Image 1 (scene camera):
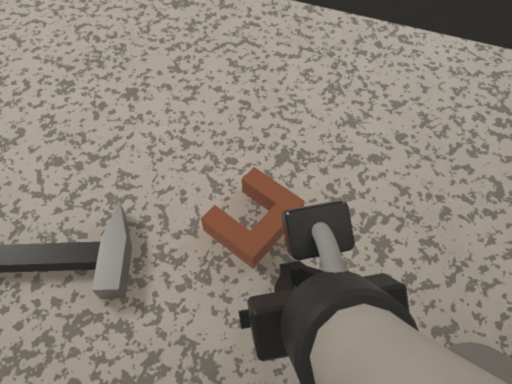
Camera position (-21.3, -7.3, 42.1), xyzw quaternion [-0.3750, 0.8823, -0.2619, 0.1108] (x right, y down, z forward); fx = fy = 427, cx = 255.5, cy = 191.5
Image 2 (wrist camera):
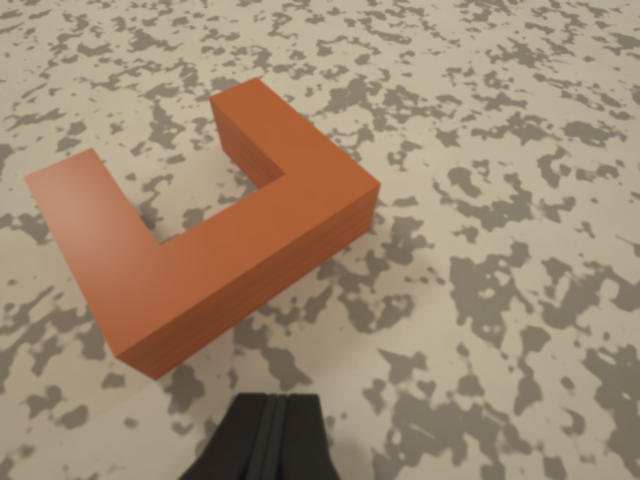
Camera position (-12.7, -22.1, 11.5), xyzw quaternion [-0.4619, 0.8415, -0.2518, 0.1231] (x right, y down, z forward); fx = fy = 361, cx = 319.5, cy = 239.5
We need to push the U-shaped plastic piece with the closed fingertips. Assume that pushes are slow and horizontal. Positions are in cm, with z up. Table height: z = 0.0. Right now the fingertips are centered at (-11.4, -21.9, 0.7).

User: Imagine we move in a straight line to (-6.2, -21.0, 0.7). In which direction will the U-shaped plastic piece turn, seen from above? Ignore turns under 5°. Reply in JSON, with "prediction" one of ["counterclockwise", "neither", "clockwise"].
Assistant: {"prediction": "clockwise"}
